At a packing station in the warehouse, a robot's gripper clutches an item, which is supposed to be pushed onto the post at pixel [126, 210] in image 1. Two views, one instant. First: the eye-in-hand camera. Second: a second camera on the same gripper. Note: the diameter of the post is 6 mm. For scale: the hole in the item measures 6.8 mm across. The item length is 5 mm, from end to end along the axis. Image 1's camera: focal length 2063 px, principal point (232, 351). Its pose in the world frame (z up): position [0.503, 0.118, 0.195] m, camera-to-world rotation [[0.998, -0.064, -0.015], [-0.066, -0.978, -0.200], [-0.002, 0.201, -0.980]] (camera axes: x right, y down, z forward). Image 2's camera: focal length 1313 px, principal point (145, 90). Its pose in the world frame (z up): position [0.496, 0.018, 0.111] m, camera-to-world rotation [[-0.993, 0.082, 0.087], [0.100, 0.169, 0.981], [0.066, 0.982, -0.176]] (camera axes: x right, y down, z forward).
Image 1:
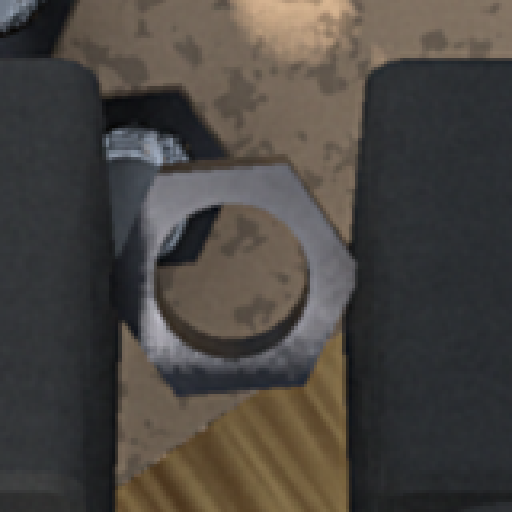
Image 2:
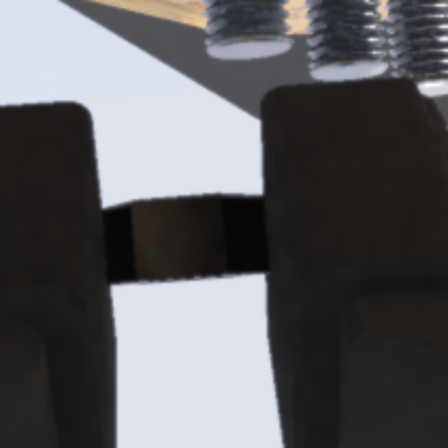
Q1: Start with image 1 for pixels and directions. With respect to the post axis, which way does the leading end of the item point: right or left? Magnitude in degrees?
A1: 0 degrees
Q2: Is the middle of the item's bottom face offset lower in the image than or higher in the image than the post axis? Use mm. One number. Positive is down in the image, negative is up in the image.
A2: 1.1
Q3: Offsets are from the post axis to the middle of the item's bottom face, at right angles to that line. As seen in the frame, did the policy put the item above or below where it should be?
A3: Below
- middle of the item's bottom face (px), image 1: (232, 264)
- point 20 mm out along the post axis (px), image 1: (101, 277)
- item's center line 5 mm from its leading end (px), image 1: (231, 281)
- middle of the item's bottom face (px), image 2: (182, 200)
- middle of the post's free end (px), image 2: (249, 50)
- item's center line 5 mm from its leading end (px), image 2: (188, 278)
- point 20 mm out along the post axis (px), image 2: (274, 354)
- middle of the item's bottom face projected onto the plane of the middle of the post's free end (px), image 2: (171, 52)
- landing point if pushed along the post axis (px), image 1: (232, 232)
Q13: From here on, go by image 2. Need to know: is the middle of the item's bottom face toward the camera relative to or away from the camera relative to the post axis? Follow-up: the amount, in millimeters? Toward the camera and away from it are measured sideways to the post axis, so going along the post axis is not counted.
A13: toward, 1.3 mm
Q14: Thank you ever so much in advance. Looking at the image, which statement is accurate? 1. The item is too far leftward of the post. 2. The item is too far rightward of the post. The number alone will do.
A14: 1
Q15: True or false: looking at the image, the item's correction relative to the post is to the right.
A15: True
